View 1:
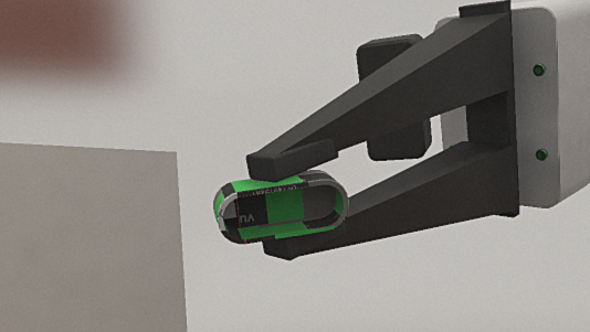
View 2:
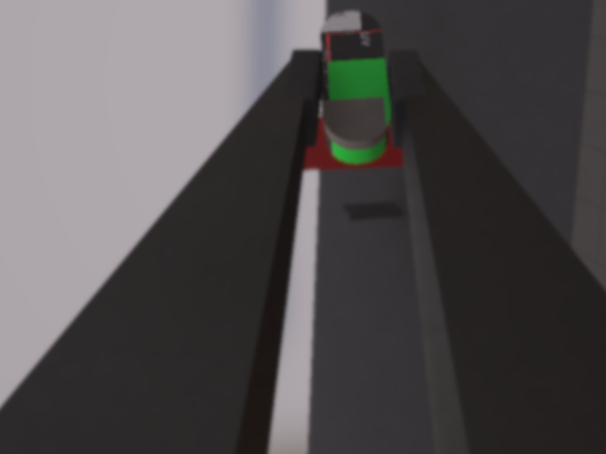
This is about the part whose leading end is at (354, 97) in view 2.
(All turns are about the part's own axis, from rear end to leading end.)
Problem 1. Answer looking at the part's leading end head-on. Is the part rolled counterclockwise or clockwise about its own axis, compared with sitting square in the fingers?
clockwise
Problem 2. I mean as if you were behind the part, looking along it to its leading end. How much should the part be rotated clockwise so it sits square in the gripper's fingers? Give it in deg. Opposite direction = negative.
4.0
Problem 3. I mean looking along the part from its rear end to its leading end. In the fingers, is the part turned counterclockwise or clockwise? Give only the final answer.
counterclockwise
